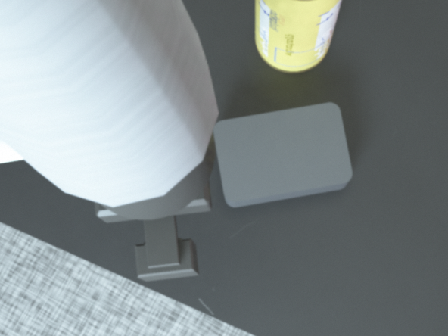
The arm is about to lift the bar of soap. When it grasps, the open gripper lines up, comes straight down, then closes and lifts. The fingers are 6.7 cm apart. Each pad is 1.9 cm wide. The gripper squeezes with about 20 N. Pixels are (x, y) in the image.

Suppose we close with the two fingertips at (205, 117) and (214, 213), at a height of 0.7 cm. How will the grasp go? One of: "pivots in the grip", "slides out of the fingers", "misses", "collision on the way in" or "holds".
slides out of the fingers
